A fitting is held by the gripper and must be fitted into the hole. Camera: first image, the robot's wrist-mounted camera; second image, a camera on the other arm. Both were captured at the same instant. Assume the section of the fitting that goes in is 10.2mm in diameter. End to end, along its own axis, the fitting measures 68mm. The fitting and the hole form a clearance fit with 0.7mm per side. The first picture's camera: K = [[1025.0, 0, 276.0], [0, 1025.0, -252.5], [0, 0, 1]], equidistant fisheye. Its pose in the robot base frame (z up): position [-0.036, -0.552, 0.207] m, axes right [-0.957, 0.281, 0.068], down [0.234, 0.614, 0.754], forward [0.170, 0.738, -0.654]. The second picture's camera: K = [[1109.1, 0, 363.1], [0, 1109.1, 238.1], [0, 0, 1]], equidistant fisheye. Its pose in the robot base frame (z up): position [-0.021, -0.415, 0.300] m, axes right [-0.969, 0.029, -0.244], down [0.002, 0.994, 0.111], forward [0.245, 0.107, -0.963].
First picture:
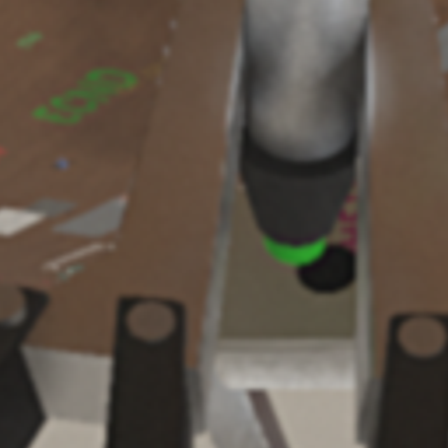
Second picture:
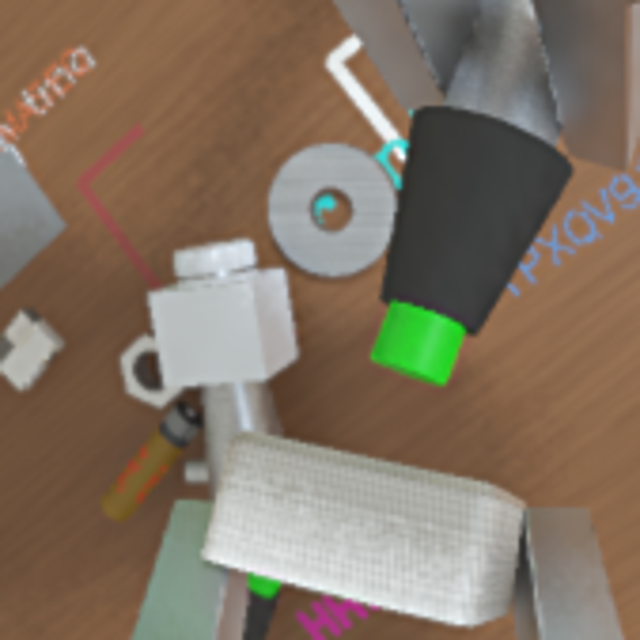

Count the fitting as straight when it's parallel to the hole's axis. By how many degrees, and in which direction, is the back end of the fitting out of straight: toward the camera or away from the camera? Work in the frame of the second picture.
2°, toward the camera
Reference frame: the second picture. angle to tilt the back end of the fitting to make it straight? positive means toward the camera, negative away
-2°
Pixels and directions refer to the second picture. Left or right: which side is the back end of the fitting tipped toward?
Right
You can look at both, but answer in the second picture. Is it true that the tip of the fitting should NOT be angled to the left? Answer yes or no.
yes
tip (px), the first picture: (294, 240)
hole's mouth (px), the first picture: (328, 268)
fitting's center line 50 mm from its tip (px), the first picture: (305, 31)
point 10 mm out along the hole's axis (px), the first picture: (322, 236)
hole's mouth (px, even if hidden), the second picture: (424, 475)
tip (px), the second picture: (407, 372)
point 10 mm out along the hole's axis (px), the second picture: (441, 398)
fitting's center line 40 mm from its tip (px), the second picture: (512, 91)
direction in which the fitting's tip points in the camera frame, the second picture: [-0.36, 0.92, -0.18]
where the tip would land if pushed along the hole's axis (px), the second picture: (385, 466)
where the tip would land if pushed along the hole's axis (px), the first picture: (301, 278)
